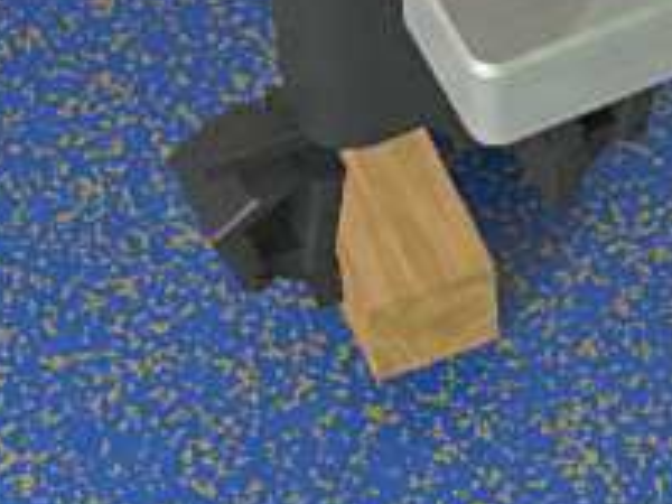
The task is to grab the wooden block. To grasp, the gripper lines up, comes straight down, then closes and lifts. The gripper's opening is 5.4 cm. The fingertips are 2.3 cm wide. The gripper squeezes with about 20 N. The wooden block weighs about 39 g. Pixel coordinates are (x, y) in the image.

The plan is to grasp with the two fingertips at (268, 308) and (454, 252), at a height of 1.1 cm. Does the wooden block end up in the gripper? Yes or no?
No
